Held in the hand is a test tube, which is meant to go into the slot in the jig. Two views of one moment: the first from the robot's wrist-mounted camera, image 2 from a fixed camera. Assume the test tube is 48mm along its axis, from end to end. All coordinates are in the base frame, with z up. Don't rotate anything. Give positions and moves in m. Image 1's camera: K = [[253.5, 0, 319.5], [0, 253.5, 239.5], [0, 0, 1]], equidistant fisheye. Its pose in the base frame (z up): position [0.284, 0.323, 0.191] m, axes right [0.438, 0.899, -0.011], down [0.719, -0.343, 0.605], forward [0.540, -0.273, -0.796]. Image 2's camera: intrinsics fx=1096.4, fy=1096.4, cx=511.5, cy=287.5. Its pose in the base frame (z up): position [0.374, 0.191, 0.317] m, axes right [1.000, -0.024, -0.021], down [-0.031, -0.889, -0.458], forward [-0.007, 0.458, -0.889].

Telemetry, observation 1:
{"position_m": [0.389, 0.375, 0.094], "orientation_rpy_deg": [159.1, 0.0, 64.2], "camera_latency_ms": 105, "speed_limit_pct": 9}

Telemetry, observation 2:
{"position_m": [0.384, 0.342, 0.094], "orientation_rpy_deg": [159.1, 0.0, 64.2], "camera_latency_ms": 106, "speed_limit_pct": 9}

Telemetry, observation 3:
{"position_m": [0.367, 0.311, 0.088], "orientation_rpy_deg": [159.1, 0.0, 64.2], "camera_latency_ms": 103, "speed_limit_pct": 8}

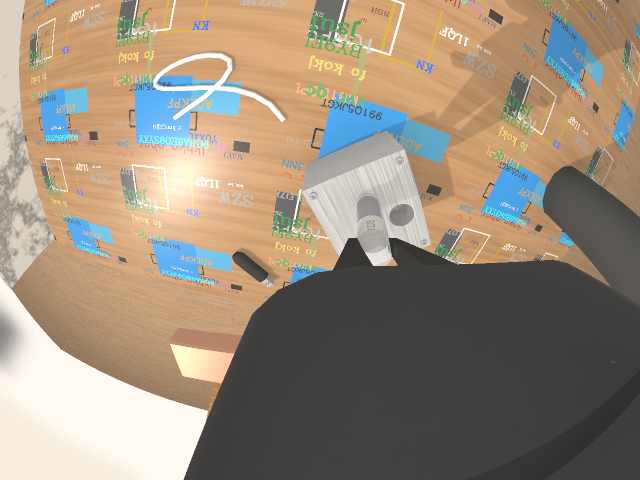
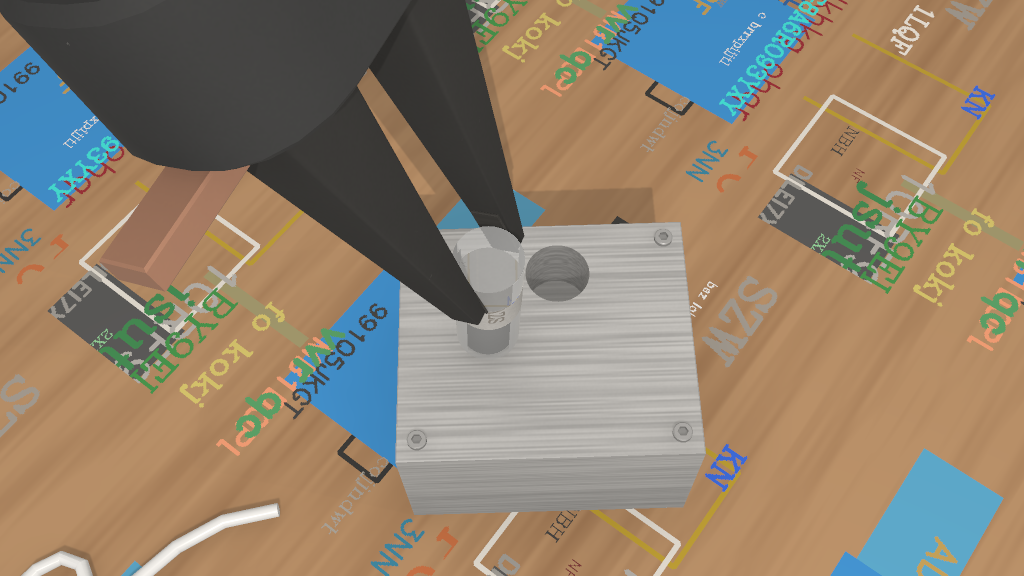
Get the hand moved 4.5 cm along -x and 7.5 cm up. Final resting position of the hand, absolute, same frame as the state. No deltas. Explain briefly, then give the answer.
Now at [0.367, 0.311, 0.088]
Move by [-0.045, 0.000, 0.075]
x: 0.367 - 0.045 = 0.322
y: 0.311 + 0.000 = 0.311
z: 0.088 + 0.075 = 0.163
So: [0.322, 0.311, 0.163]
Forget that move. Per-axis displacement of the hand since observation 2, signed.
[-0.017, -0.031, -0.006]
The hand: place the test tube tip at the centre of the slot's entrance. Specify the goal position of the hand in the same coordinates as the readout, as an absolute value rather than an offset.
[0.386, 0.329, 0.085]
